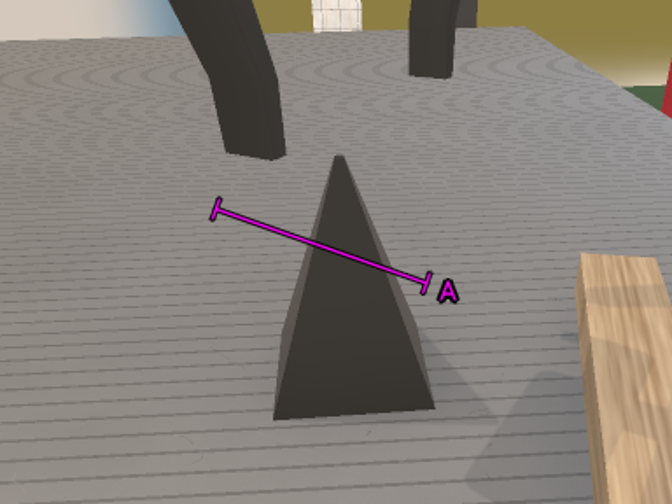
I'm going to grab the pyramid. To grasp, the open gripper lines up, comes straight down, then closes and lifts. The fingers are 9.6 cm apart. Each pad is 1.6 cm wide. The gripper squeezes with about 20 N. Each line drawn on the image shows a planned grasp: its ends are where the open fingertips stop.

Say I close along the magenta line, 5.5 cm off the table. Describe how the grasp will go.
It slips out as the fingers close.
